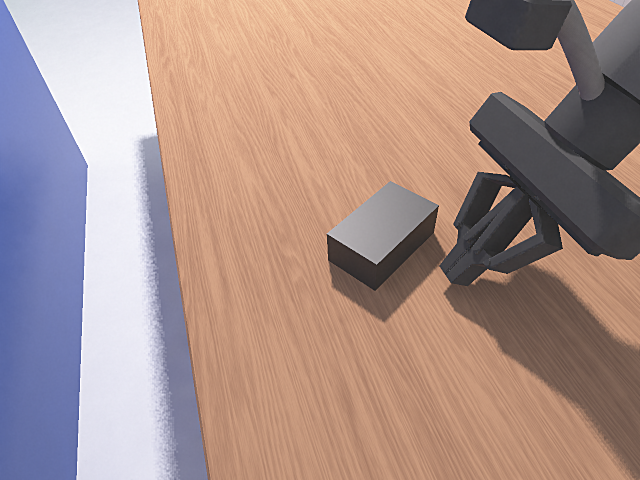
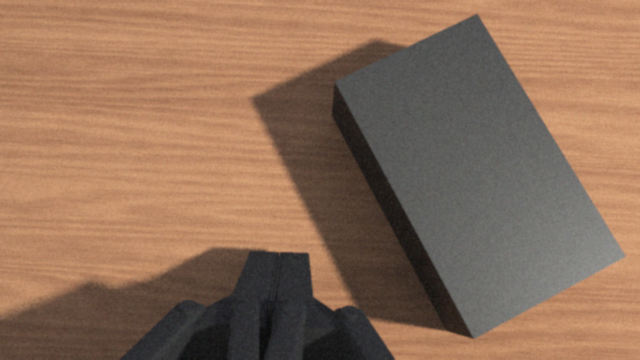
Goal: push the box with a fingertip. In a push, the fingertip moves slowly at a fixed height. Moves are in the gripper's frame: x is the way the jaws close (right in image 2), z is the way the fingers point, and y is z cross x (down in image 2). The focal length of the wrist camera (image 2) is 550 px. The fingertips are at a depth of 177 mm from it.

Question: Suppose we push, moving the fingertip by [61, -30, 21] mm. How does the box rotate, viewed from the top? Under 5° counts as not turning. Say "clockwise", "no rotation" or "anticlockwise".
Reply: no rotation

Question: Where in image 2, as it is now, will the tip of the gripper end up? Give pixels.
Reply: [465, 175]

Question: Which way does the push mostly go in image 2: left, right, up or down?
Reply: right

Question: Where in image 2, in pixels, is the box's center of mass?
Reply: [461, 177]

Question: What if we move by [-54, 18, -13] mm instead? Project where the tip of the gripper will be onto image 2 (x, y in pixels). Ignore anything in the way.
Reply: [103, 345]

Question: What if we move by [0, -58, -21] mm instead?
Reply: [273, 126]

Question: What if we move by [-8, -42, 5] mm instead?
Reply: [255, 151]
